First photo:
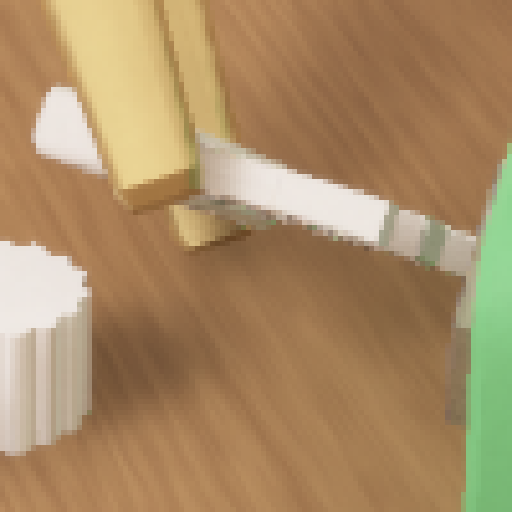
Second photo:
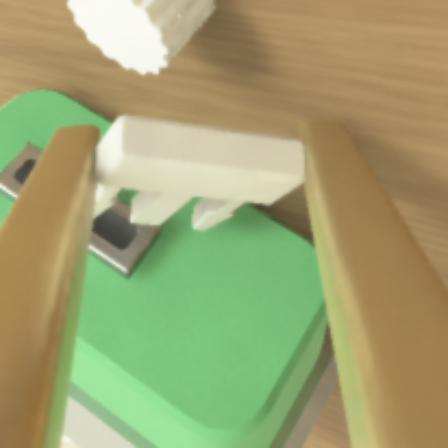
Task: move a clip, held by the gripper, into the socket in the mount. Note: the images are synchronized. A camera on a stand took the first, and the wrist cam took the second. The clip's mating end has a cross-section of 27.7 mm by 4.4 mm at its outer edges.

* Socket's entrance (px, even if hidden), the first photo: [472, 289]
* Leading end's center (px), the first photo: [434, 242]
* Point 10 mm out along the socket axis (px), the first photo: [372, 279]
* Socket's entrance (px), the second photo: [74, 202]
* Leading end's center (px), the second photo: [144, 212]
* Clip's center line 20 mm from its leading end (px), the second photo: [175, 184]
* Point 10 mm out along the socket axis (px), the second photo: [68, 177]
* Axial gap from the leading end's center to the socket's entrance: 5.9 mm
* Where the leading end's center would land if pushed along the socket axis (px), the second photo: [146, 227]
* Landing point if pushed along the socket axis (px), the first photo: [492, 248]

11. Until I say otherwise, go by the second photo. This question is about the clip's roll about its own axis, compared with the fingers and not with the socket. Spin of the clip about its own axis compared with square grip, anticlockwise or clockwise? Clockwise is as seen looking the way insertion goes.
Clockwise

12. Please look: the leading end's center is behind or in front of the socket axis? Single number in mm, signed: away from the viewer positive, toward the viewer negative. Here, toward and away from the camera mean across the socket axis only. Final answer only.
-8.6

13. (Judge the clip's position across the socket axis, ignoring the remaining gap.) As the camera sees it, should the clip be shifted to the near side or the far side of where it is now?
the far side

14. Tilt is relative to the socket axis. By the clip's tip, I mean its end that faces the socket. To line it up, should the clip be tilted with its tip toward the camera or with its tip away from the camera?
Tilt it 17.1° with its tip toward the camera.

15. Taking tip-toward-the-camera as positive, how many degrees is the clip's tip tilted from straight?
-17.1 degrees

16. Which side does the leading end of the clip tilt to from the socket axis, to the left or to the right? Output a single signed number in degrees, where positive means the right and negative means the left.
-15.9

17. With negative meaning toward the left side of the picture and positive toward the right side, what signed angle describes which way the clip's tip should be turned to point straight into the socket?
+15.9°

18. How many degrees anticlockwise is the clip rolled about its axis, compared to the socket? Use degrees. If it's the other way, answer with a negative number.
34.9

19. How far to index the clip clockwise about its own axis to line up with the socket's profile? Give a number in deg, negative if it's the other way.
34.9
